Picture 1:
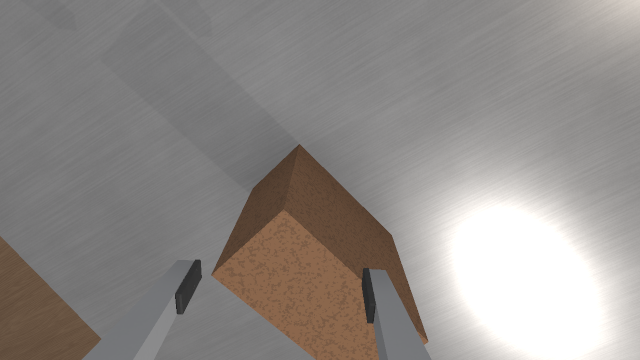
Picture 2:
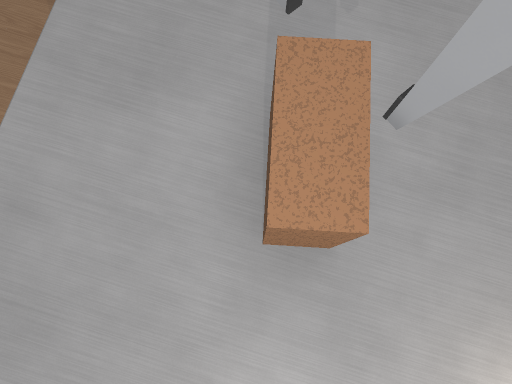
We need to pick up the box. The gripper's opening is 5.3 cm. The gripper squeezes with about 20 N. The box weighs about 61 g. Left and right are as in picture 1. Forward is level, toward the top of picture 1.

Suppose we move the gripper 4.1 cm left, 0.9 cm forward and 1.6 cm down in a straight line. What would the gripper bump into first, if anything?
The box
